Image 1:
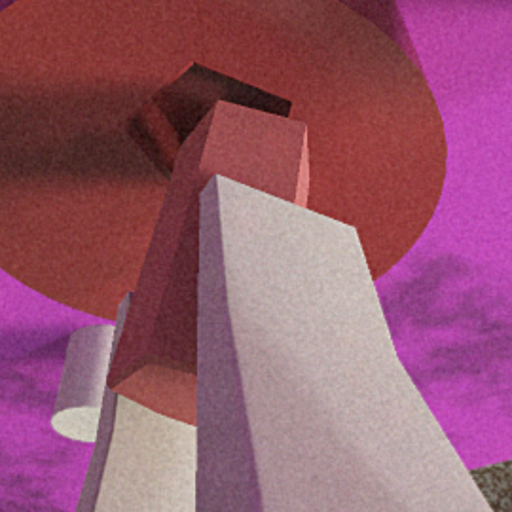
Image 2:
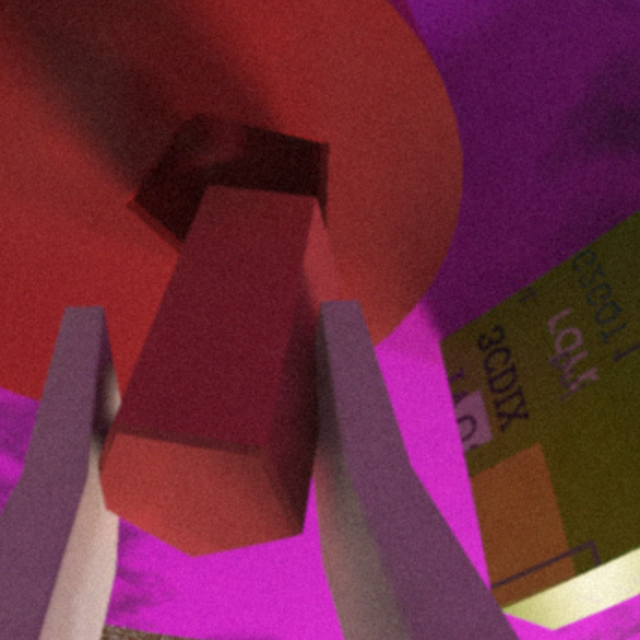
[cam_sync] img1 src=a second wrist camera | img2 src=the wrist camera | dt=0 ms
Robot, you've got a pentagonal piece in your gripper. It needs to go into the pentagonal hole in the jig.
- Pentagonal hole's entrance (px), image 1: [210, 134]
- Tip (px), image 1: [250, 146]
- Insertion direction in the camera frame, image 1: [0.00, -0.66, 0.75]
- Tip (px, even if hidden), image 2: [260, 247]
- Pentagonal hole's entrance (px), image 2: [235, 199]
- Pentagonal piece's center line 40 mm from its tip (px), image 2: [193, 487]
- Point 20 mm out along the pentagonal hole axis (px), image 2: [236, 309]
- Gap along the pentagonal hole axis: 0.32 cm
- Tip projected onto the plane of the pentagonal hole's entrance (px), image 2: [259, 232]
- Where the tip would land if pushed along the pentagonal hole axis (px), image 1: [249, 134]

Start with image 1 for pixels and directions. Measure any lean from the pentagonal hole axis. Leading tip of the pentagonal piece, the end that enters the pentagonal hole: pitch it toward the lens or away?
Away

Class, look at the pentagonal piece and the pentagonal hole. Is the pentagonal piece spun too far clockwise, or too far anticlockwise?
anticlockwise

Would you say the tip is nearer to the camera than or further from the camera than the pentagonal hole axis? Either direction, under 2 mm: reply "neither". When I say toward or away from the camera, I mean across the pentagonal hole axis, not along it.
neither

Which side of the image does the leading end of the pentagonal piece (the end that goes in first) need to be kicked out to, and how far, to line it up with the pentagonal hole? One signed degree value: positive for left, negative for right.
10°
